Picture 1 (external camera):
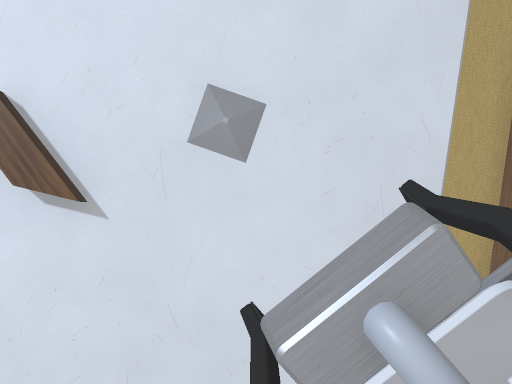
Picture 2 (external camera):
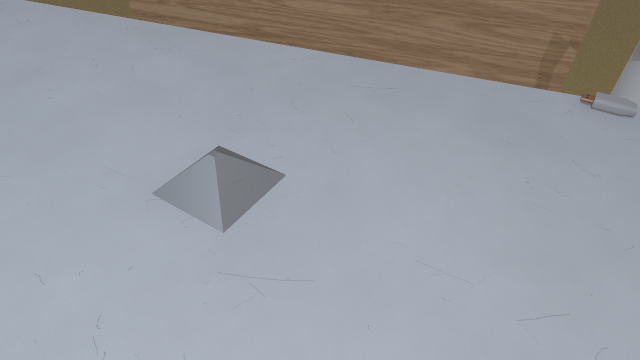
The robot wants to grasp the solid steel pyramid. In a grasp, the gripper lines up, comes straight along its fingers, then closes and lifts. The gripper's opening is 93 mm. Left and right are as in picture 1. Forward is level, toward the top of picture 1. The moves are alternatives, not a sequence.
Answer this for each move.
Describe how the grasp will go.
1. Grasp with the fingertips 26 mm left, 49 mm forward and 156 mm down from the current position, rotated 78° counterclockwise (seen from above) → A finger hits the solid steel pyramid on the way in.
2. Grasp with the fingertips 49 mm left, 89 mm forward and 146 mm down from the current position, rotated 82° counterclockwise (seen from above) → It slips out of the fingers as they lift.
